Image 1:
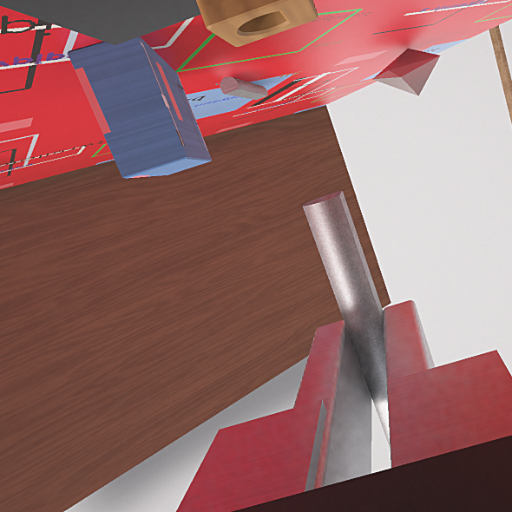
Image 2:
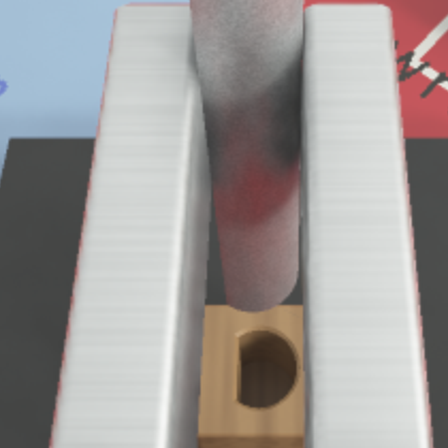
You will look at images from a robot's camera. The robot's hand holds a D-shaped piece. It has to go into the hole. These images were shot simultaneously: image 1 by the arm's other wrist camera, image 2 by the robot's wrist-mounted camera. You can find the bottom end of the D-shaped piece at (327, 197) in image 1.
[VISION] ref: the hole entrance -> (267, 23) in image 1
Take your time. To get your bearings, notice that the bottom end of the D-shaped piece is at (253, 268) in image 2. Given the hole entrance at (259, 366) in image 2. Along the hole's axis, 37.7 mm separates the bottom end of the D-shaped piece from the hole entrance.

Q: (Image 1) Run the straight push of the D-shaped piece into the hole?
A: Yes. It's lined up and straight, so push it straight in.
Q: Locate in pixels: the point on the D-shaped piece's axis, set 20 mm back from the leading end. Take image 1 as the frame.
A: (355, 278)
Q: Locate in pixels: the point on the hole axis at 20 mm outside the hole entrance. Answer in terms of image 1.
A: (300, 119)
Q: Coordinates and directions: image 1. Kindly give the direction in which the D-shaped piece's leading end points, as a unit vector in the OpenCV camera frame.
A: [-0.31, -0.92, -0.23]
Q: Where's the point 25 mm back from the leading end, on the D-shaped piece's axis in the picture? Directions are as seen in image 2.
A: (247, 173)
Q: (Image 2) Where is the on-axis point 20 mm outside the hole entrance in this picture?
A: (256, 319)
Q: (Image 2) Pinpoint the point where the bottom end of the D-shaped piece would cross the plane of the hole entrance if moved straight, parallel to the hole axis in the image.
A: (259, 366)
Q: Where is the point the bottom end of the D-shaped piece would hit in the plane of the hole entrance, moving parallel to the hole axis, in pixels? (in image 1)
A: (267, 23)
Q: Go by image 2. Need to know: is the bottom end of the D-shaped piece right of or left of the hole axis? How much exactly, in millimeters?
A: 0.1 mm right
